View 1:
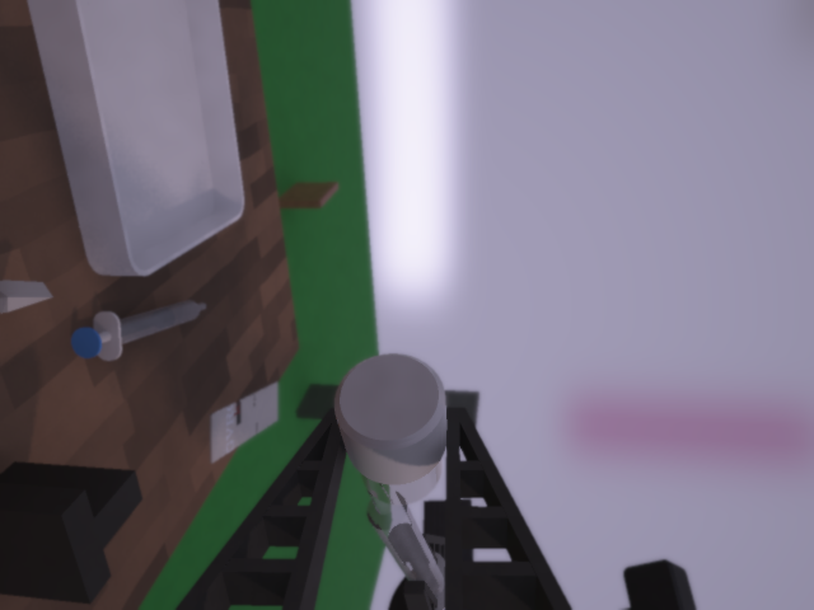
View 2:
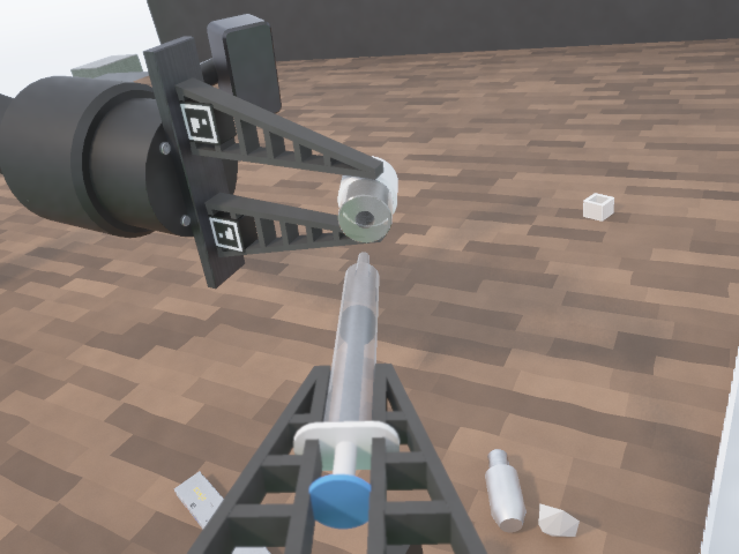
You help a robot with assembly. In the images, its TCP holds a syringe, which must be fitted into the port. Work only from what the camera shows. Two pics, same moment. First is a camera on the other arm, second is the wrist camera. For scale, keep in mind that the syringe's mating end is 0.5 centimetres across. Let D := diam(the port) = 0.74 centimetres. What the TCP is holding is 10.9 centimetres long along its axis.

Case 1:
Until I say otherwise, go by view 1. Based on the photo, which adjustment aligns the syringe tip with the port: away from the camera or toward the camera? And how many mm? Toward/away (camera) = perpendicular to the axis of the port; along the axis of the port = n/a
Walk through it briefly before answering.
View 1: leading end at (374, 488), port at (401, 466)
View 2: leading end at (364, 257), port at (364, 219)
Let g be the gap along the axis, d the offset away from view 1's camera, and s the offset to the right in view 1
s ≈ -7.7 mm
In view 1 it looks 4.3 mm out along the axis: 0.44 g - 0.9 d - 0.05 s = 4.3
In view 2 it looks 13.1 mm out along the axis: 0.49 g + 0.05 d - 0.87 s = 13.1
Solving: g = 12.9 mm, d = 1.9 mm
Answer: toward, 1.9 mm
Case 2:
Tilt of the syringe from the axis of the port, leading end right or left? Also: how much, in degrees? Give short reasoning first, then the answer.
Leading end at (374, 488)
50 mm back along its center line: (408, 547)
If it were straight, that would be at (391, 553)
The difference has a component of 17.9 px right
At about 3.14 px/mm, that's 17.9 / 3.14 = 5.7 mm
Its back end leans asin(5.7 / 50) = 7° that way, so its leading end points left
Answer: left, 7°
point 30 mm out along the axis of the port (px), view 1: (409, 513)
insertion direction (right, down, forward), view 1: [-0.07, -0.63, -0.77]
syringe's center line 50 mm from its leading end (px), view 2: (356, 335)
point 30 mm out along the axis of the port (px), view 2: (358, 264)
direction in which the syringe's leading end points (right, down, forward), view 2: [0.03, -0.48, 0.88]
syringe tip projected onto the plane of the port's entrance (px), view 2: (366, 238)
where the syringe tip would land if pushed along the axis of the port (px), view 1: (368, 466)
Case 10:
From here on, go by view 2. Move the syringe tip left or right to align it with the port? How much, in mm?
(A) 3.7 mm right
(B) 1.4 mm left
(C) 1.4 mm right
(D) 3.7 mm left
B
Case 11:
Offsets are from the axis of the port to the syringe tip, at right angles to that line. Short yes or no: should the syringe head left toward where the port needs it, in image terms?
Yes
